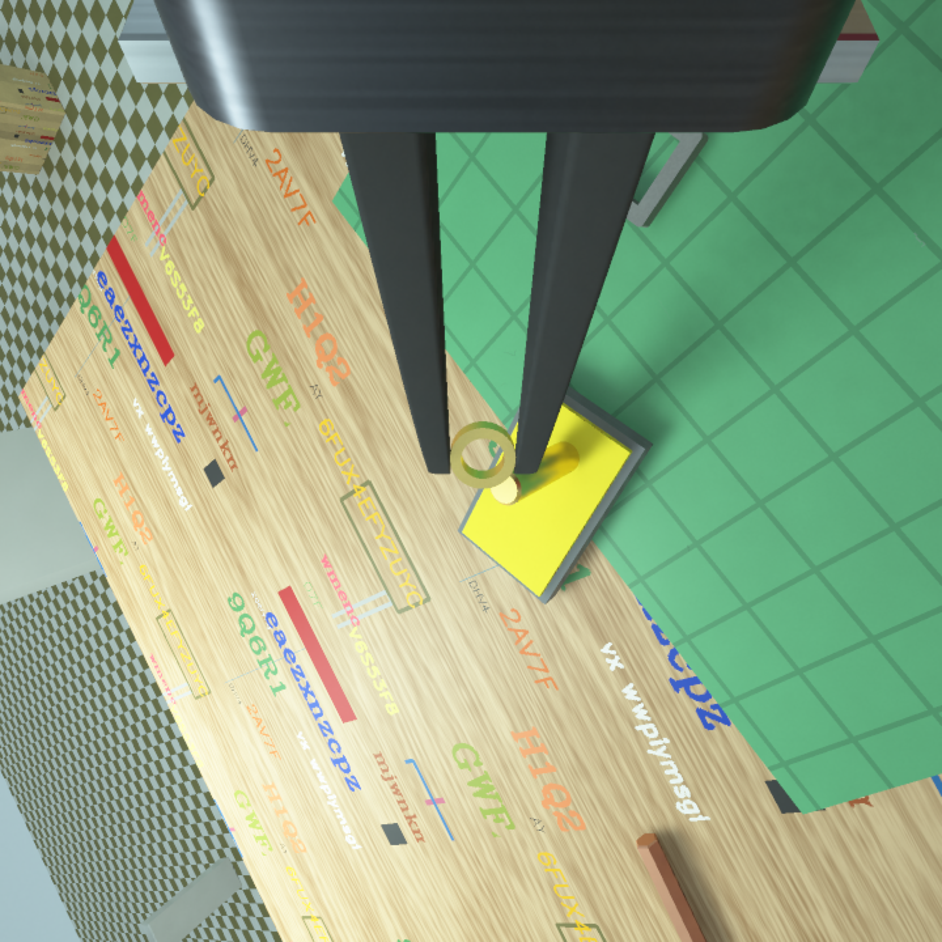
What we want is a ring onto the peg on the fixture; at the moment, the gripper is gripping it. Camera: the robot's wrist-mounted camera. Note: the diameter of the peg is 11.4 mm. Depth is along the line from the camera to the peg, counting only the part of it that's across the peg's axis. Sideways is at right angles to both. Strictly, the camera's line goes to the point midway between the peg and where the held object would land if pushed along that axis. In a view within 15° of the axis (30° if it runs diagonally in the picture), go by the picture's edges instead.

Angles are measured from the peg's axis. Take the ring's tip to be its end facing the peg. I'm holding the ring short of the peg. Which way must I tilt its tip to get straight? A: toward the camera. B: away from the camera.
A
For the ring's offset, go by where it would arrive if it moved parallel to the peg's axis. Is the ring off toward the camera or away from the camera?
toward the camera
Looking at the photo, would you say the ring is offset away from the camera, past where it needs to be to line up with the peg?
No
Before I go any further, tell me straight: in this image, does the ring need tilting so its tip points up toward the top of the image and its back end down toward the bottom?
No
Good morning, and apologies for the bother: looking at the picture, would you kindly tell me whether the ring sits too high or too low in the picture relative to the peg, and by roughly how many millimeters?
Too high, by 12.5 mm
